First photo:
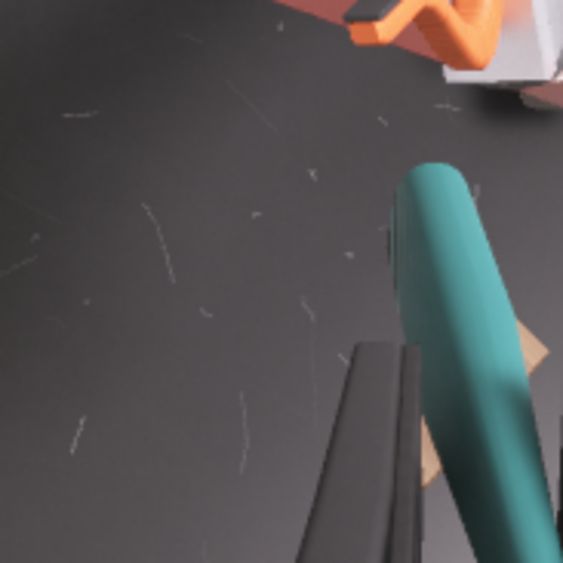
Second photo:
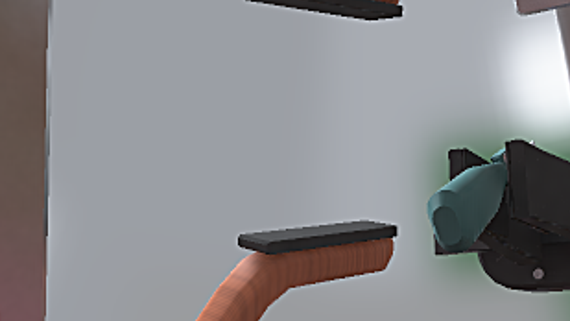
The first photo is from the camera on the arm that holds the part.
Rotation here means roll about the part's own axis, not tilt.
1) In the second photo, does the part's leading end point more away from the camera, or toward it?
toward
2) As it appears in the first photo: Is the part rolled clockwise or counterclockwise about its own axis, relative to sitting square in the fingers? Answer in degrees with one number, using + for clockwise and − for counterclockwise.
10
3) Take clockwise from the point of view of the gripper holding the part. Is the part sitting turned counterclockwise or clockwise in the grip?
clockwise
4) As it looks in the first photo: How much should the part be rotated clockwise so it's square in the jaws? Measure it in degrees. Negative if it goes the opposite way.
-10
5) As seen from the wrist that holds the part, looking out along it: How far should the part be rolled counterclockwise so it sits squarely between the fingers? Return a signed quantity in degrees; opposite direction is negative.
10
